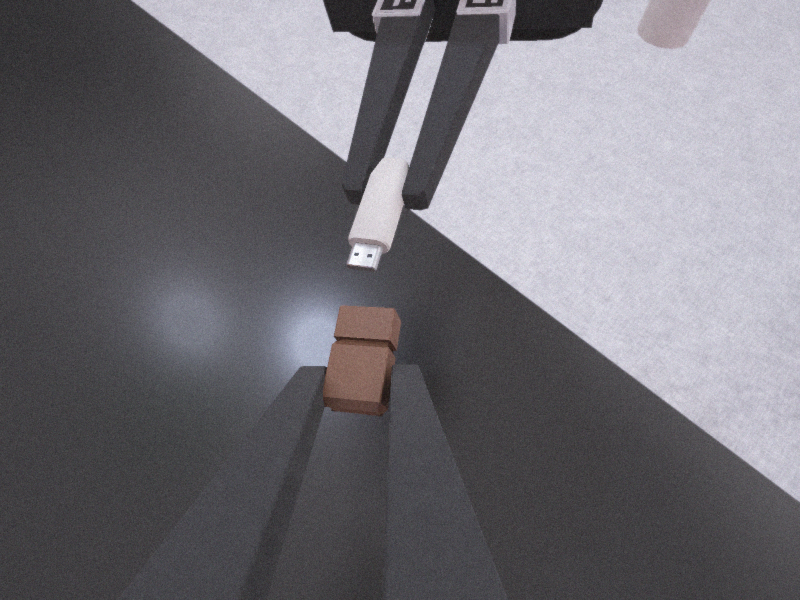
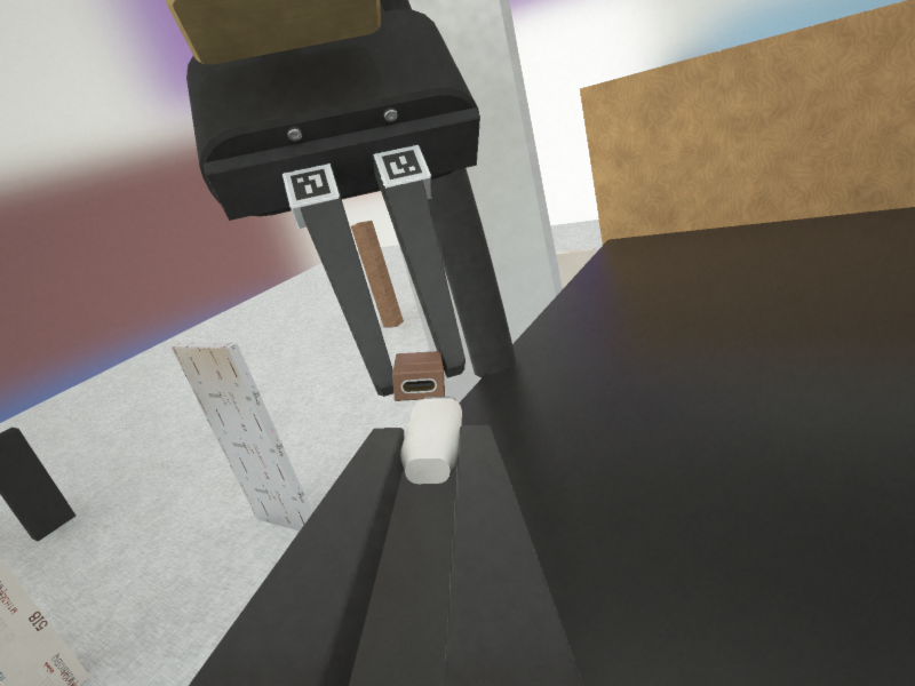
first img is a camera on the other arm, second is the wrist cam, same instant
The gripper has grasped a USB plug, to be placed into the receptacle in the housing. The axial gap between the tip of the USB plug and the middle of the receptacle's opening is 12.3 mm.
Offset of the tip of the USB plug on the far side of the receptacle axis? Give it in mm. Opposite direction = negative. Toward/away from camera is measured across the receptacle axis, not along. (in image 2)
0.4
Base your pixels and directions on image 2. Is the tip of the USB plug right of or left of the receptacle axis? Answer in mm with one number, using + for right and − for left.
5.0
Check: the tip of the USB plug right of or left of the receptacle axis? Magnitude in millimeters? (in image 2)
5.0 mm right
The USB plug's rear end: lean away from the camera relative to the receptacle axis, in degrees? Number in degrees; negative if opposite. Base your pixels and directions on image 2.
3
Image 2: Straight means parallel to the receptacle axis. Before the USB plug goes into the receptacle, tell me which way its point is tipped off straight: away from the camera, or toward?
Toward
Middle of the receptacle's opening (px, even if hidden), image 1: [371, 312]
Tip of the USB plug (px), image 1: [360, 268]
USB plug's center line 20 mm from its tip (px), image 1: [381, 206]
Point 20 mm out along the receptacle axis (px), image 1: [383, 242]
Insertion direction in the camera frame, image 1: [-0.14, 0.91, -0.39]
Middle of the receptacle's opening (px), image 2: [418, 386]
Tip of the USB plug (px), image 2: [439, 400]
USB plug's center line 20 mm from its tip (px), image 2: [433, 435]
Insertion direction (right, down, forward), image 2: [-0.07, -0.22, 0.97]
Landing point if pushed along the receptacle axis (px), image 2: [437, 386]
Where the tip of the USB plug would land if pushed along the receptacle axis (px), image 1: [352, 312]
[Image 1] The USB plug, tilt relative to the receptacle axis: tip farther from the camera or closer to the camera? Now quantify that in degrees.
0°
